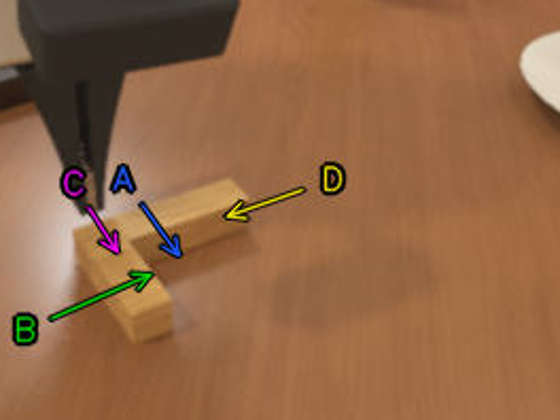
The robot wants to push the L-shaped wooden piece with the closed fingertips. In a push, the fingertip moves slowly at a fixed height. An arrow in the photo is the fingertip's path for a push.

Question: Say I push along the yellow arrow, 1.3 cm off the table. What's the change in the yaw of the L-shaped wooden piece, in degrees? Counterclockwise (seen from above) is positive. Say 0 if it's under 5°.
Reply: 0
